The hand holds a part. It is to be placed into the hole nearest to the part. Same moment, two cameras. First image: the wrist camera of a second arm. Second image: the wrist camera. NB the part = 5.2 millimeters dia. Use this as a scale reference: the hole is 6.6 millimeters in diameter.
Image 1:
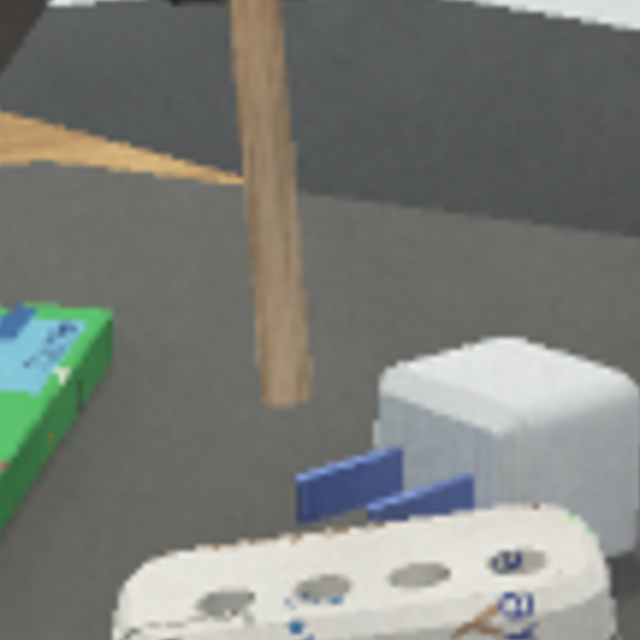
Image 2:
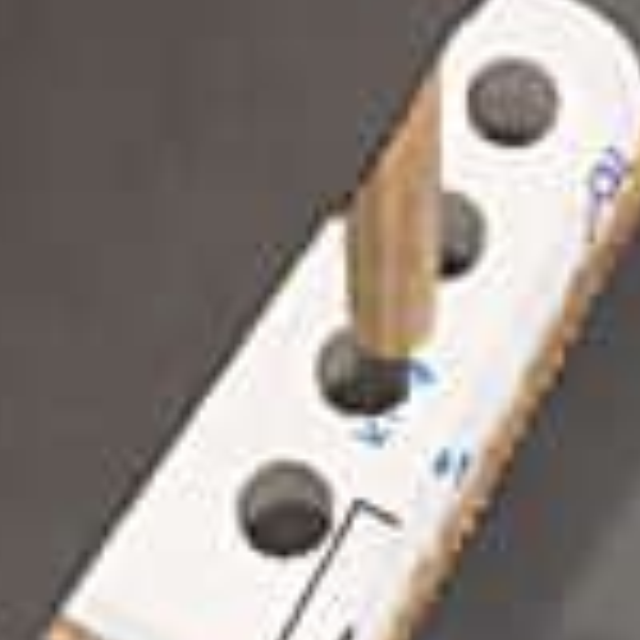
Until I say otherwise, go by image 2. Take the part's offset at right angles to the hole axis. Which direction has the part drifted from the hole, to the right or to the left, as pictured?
It has drifted to the right.
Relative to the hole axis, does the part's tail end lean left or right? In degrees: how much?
1.1° left
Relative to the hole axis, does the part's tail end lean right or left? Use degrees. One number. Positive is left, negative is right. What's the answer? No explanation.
1.1
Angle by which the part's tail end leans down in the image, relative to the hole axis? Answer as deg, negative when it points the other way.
-6.0
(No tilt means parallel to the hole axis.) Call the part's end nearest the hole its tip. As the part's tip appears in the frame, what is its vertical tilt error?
Tip tilted down
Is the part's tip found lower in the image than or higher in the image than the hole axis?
Lower
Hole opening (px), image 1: [321, 588]
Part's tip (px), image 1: [287, 398]
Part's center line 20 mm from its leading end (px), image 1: [271, 207]
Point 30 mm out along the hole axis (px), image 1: [274, 314]
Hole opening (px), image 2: [363, 369]
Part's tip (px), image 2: [391, 315]
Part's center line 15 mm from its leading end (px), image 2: [390, 230]
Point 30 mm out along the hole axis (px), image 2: [365, 268]
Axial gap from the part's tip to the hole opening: 22 mm
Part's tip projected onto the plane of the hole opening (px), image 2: [388, 383]
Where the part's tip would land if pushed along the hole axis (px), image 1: [321, 596]
